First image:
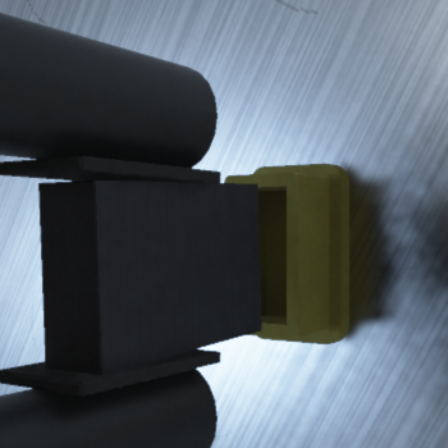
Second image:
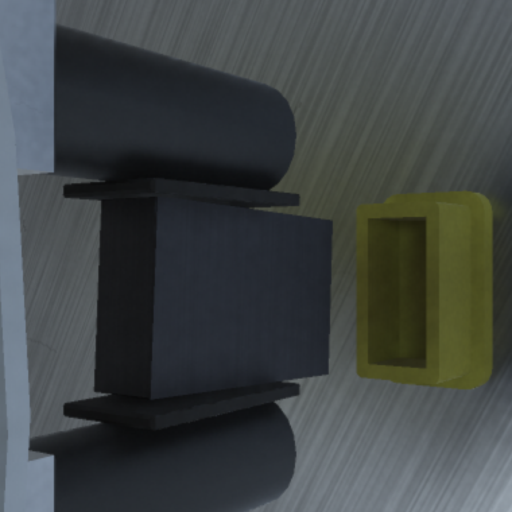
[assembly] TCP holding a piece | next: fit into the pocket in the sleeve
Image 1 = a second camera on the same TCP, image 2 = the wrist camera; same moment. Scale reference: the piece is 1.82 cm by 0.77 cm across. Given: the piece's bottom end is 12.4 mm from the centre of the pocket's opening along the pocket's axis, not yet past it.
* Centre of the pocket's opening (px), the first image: [260, 255]
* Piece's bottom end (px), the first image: [235, 257]
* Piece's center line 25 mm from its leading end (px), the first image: [76, 276]
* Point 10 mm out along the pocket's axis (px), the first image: [215, 257]
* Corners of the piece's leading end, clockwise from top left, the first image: [209, 185], [258, 183], [262, 330], [213, 326]
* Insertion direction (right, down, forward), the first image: [0.47, 0.00, 0.88]
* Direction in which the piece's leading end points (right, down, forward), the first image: [0.47, -0.04, 0.88]
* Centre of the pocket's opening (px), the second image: [396, 291]
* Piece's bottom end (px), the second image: [306, 296]
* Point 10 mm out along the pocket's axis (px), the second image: [351, 295]
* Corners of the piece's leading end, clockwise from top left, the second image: [283, 221], [333, 220], [329, 374], [279, 369]
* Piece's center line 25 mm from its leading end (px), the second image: [132, 296]
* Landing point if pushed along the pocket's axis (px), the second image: [365, 292]
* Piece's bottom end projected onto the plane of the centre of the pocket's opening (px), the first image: [289, 254]

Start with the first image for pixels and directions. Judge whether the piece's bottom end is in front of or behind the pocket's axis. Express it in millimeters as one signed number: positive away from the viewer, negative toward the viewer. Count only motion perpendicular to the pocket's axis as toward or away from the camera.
-5

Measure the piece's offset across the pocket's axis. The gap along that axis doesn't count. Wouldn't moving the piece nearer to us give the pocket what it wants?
No

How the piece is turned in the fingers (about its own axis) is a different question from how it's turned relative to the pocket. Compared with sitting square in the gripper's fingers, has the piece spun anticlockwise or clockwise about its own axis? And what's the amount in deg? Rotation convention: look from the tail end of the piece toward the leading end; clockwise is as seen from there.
0°

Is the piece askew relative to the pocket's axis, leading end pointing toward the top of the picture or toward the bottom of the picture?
Up
